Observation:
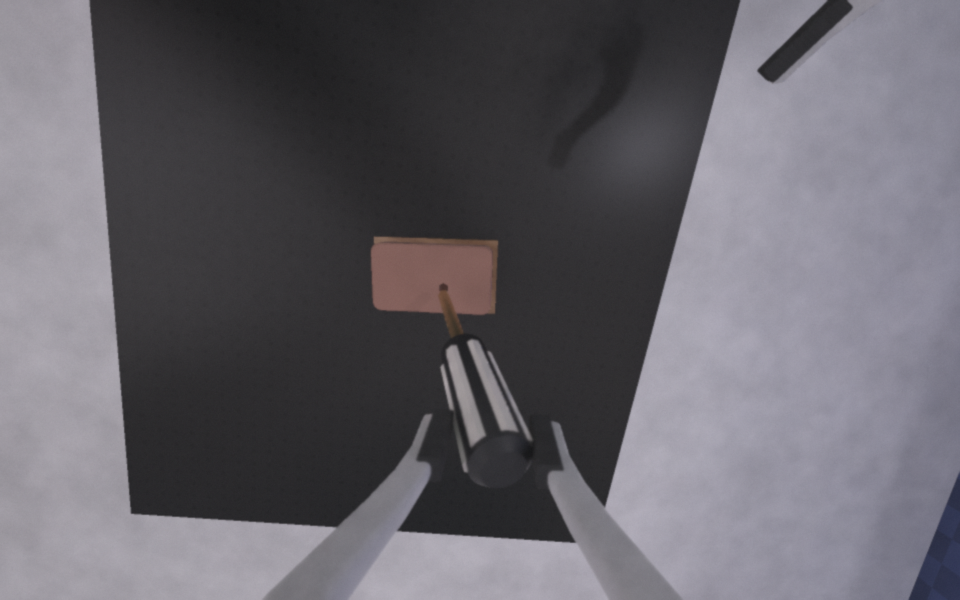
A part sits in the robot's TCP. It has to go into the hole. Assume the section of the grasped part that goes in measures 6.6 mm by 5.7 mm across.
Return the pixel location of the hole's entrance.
[443, 288]
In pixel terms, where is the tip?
[443, 294]
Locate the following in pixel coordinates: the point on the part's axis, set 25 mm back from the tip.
[449, 312]
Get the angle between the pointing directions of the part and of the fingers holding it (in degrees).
20
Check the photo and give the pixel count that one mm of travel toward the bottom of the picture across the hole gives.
1.5
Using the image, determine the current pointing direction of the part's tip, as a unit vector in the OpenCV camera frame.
[-0.22, -0.40, 0.89]
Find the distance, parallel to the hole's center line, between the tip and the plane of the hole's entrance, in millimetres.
Unclear when looking along the axis: about 5 to 29 mm. A side view would settle it.
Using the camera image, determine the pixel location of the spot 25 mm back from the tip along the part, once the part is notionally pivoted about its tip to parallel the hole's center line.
[435, 304]
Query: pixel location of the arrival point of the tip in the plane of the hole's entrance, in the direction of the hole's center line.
[447, 289]
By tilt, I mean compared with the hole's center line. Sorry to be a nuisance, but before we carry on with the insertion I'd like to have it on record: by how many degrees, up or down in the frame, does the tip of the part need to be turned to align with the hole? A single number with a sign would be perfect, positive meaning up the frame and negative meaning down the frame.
-11°
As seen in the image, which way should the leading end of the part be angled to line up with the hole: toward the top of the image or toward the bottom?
bottom
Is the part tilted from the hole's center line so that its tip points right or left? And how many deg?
16° left
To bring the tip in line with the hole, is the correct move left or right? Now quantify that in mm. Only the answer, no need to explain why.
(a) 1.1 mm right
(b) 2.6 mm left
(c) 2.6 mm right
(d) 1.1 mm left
b
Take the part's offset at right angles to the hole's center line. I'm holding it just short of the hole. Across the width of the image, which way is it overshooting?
To the right.
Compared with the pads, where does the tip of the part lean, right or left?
Left
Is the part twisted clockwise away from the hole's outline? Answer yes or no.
Yes
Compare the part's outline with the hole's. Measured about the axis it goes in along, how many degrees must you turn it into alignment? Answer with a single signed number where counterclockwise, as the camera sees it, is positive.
+24 degrees
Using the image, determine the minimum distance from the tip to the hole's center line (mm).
2.7
